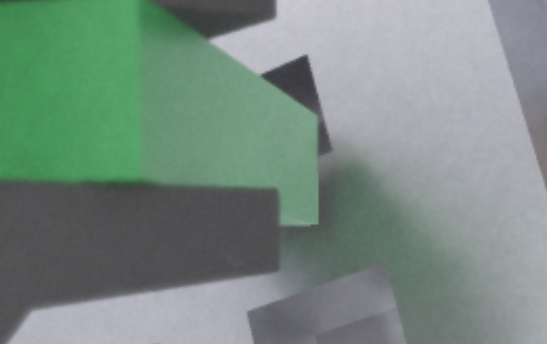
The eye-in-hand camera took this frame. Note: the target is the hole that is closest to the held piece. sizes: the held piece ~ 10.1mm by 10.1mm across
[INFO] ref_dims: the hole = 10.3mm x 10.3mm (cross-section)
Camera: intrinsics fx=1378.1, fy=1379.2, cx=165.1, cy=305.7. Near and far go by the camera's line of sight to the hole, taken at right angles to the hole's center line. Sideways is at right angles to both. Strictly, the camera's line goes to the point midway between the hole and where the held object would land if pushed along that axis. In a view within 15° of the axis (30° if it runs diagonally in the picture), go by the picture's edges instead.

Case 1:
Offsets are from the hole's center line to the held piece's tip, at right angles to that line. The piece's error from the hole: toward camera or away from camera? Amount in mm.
Toward camera, 4.1 mm.

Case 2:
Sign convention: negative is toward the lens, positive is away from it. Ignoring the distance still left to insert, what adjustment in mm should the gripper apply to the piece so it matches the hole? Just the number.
4.1

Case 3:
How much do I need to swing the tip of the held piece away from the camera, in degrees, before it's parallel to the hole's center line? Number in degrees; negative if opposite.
-16

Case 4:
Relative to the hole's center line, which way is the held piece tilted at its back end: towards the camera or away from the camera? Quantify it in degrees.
Towards, 16°

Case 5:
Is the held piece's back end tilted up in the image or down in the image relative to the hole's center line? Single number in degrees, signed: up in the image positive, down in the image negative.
-1

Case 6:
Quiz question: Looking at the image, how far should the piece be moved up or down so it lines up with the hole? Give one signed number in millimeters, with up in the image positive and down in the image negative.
+4.4 mm

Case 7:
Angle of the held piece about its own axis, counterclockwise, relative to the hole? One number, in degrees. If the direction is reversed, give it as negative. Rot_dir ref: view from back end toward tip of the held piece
-17

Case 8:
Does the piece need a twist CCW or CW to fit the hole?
It needs a 17° twist CCW.
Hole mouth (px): (272, 121)
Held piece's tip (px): (264, 172)
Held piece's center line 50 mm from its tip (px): (82, 102)
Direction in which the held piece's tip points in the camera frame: [0.28, -0.01, 0.96]
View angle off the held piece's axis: 13°
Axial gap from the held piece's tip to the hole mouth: 3.6 mm
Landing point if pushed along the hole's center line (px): (280, 181)
